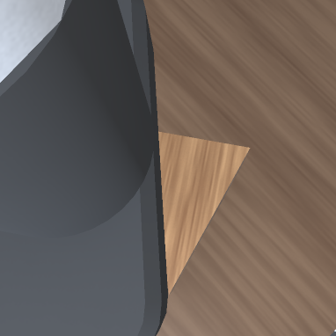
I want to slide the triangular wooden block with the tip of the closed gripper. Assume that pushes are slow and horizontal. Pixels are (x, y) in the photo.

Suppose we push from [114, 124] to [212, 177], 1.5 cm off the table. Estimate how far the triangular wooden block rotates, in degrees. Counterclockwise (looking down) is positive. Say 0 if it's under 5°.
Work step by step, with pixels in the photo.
In the photo, it goes mostly right.
The center of mass is at [190, 193].
The push's line passes above the center of mass.
Pushing right, above the center of mass, turns it clockwise.
Answer: -42
